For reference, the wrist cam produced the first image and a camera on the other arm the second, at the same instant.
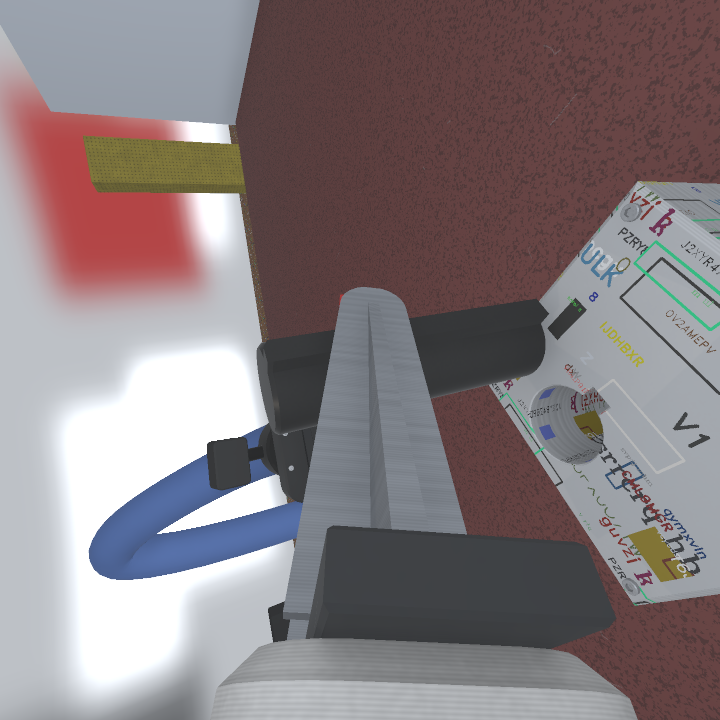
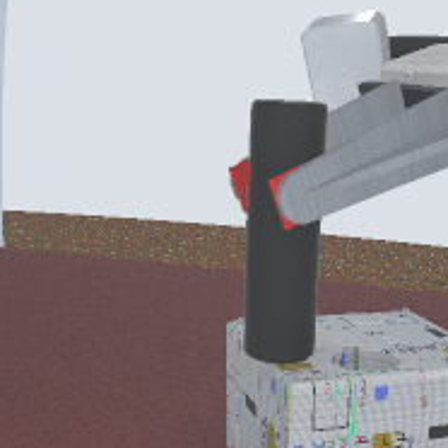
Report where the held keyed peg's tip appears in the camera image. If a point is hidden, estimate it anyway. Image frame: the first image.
(517, 340)

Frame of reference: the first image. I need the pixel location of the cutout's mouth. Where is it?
(562, 424)

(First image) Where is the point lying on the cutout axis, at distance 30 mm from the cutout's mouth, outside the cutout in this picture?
(494, 446)

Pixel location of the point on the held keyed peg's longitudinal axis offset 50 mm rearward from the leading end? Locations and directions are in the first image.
(395, 364)

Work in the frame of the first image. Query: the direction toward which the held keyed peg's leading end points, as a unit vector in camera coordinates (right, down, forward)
[0.93, -0.17, 0.33]

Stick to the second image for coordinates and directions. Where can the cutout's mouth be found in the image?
(364, 359)

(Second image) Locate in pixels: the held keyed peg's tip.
(279, 352)

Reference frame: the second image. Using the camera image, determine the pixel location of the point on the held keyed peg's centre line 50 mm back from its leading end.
(283, 219)

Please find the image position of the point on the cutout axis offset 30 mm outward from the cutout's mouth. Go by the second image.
(369, 281)

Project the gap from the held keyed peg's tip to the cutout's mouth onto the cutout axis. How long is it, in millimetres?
2.6 mm

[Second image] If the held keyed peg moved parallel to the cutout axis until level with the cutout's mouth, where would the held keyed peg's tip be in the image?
(279, 358)

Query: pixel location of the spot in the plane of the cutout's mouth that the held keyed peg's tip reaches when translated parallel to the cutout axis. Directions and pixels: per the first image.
(522, 339)

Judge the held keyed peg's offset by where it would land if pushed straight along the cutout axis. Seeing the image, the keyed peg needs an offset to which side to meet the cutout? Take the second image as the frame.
The right

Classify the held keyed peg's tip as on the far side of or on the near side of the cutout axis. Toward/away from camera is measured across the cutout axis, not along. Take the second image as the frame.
Near side

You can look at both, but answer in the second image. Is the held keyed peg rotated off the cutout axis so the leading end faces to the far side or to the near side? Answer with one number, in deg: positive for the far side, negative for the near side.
+3

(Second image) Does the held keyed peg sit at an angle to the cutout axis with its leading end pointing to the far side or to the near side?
Far side

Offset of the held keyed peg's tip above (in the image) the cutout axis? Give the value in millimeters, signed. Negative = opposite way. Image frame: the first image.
+32.3

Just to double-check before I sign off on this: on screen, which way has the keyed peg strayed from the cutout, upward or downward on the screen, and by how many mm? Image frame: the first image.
Upward, 32.3 mm

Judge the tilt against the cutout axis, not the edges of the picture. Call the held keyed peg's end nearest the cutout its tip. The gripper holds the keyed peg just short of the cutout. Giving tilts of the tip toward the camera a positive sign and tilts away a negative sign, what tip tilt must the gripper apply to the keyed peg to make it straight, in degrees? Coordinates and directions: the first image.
-3°

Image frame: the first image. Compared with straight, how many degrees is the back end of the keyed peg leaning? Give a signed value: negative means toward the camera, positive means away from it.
+3°
